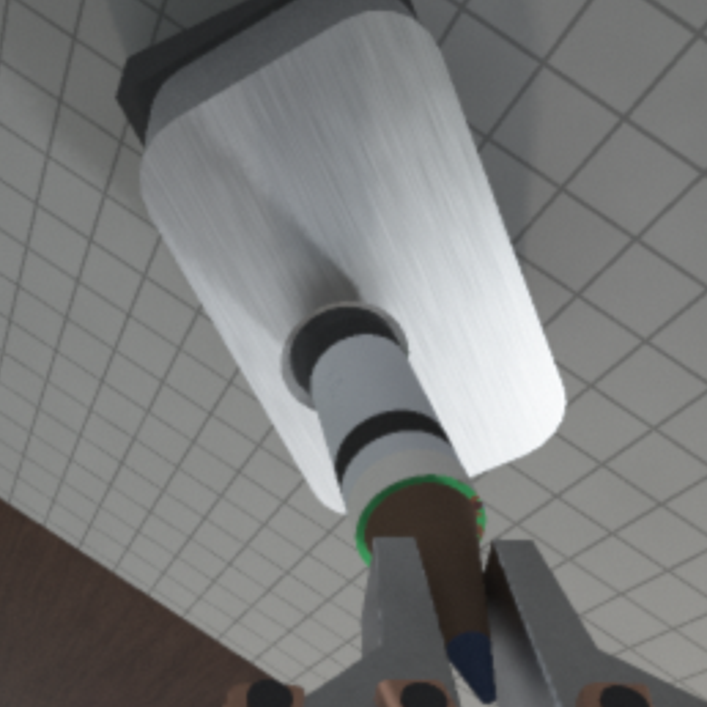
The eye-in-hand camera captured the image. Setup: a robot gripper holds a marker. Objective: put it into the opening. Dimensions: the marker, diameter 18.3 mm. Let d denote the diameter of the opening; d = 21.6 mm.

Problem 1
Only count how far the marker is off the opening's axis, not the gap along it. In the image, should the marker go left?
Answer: Yes
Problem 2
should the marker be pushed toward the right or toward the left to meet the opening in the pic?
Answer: toward the left
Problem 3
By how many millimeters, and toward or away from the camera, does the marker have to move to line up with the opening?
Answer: 4.3 mm away from the camera.
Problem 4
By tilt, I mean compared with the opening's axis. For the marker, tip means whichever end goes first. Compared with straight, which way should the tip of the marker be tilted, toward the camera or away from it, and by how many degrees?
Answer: Toward the camera, 2.8°
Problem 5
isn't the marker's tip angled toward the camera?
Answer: no
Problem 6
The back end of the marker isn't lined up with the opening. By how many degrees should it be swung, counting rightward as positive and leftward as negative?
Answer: -3.4°
